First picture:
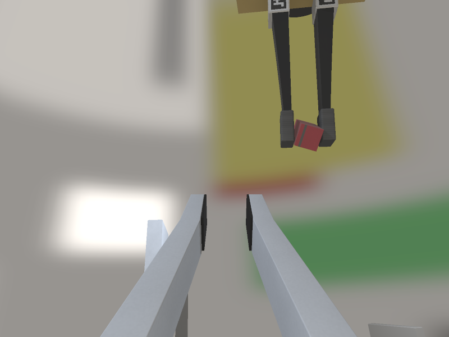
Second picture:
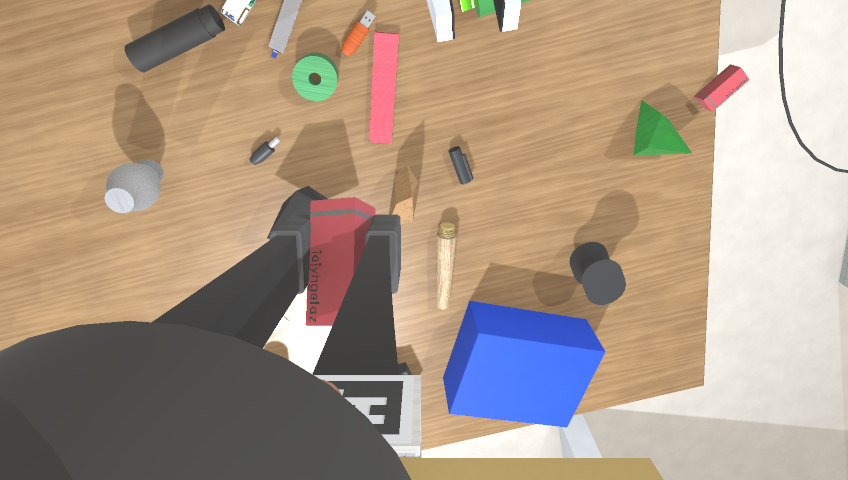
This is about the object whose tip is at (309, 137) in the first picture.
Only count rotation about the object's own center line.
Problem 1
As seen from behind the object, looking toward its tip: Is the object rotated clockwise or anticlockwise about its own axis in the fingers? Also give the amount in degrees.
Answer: Anticlockwise, 17.9°

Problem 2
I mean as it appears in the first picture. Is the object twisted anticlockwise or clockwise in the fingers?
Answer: Clockwise
